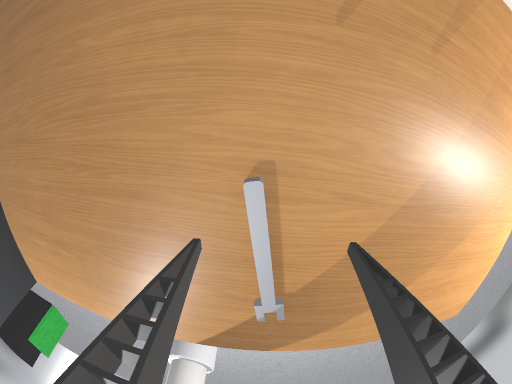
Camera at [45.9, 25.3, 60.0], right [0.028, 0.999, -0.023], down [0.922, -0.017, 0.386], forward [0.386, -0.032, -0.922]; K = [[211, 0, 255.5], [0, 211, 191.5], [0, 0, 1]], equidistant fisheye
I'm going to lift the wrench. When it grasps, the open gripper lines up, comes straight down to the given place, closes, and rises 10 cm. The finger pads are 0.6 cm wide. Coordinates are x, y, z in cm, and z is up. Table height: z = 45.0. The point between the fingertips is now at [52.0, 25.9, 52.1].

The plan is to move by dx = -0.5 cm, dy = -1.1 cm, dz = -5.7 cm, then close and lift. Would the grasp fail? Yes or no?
Yes
